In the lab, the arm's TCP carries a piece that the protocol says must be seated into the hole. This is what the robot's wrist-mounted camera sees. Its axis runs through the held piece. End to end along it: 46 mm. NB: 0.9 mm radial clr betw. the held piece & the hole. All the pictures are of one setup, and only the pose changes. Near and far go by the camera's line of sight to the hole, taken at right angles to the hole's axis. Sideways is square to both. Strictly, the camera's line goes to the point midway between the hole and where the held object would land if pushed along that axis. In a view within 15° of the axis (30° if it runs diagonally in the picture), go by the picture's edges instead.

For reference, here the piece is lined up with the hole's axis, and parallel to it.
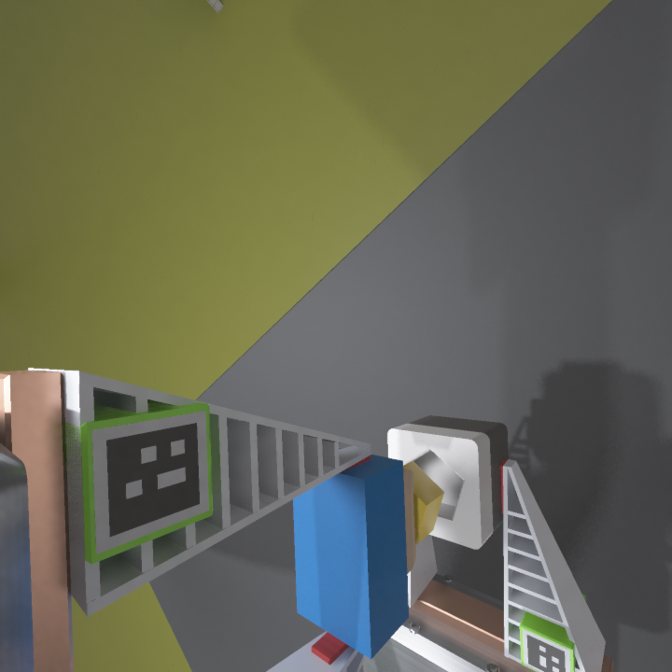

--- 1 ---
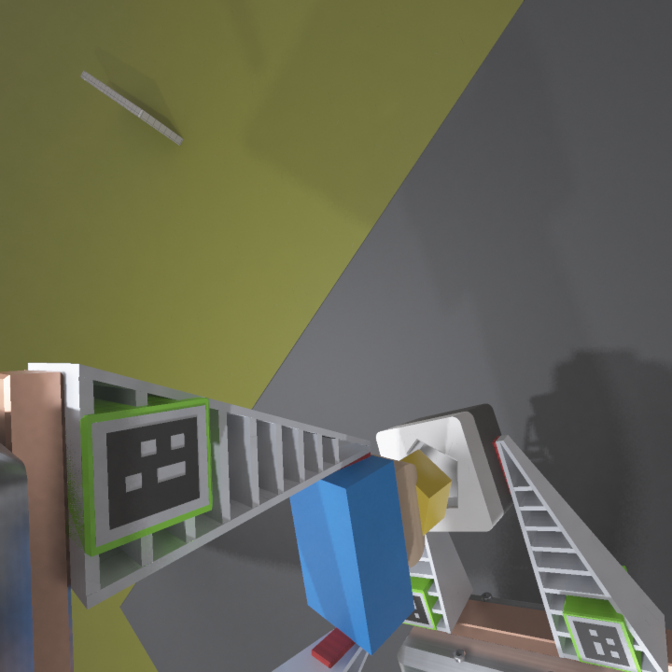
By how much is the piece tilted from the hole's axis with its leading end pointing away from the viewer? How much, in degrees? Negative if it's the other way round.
-11

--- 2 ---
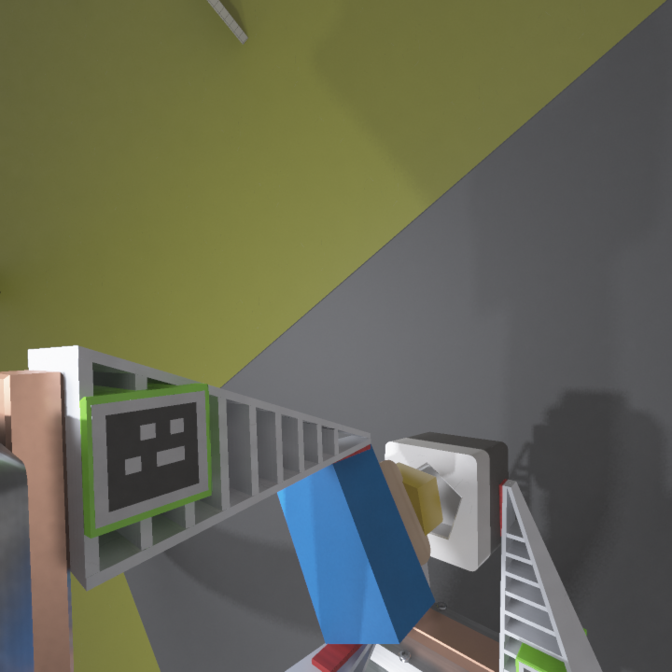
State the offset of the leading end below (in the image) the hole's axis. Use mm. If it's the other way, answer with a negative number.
-4

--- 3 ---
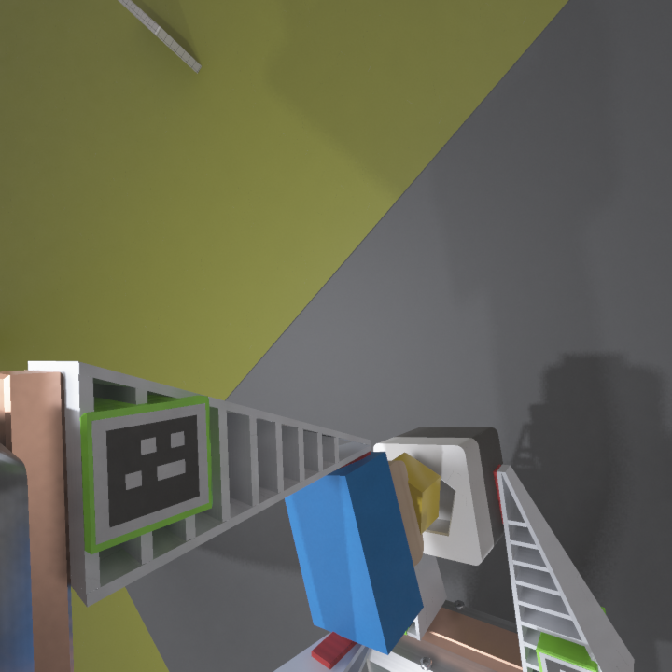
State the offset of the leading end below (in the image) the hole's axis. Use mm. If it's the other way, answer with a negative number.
-5

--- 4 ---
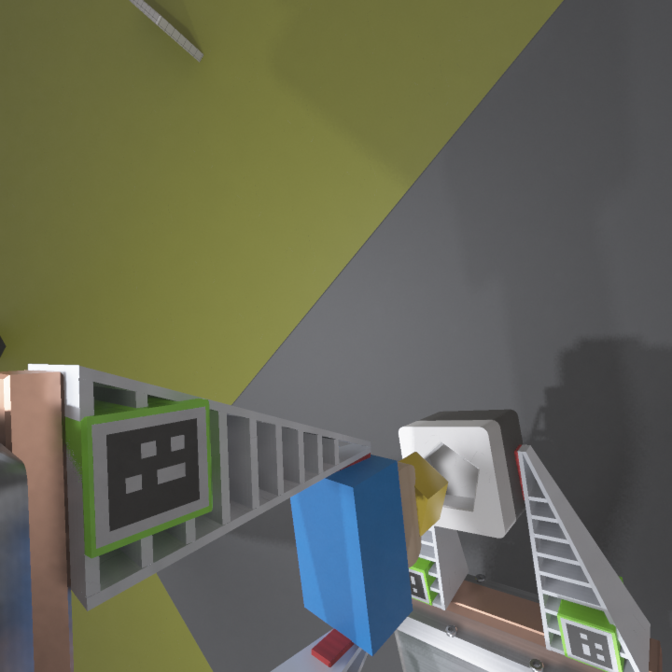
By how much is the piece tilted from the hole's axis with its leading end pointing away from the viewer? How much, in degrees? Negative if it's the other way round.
-5
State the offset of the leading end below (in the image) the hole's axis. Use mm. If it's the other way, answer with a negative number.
-3

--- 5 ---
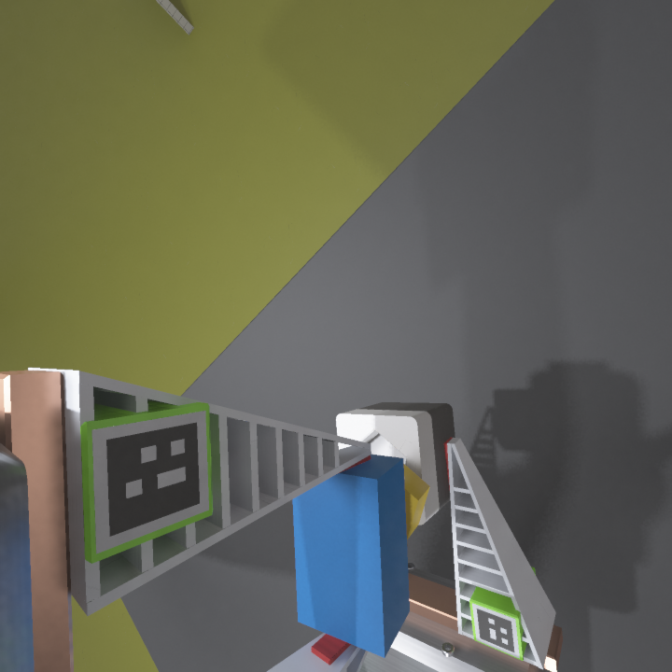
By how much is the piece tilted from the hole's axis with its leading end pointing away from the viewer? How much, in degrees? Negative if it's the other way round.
7
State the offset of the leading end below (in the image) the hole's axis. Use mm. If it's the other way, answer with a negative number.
12

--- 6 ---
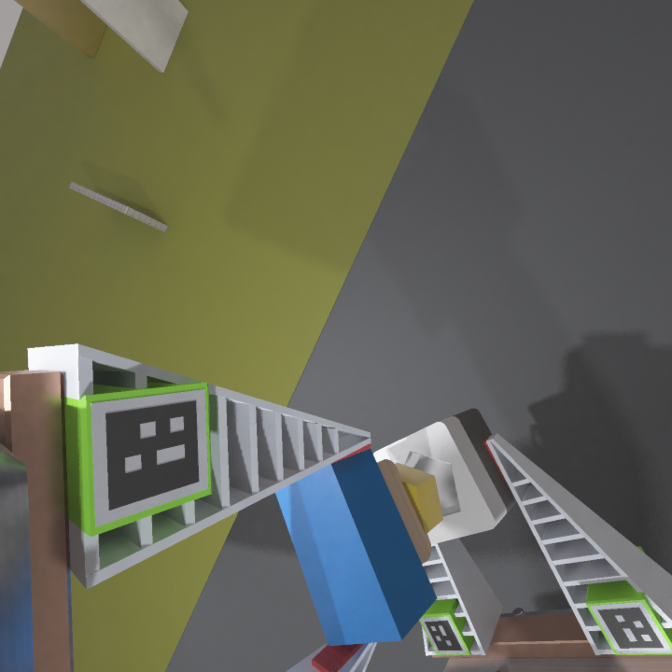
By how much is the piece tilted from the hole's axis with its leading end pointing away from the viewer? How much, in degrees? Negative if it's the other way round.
0
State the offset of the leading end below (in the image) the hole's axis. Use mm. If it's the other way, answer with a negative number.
0

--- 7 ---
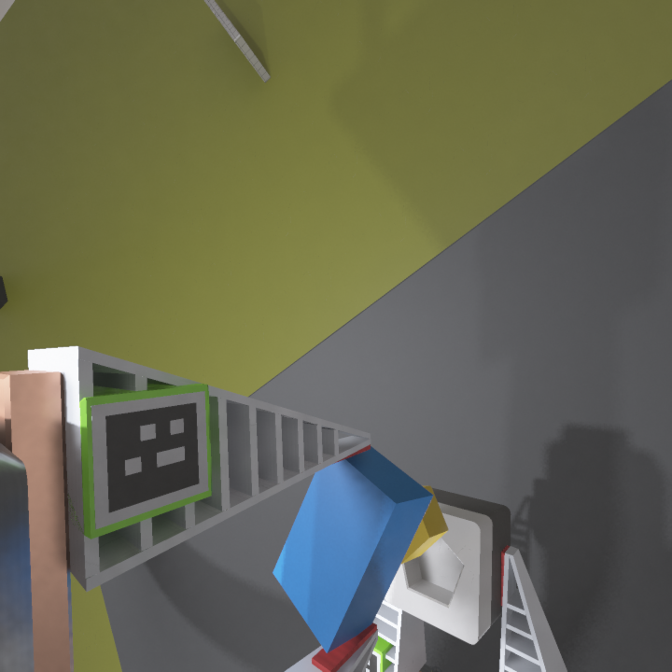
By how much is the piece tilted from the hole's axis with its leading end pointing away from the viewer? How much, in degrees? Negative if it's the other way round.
0
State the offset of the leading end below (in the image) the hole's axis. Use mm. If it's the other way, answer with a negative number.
-15
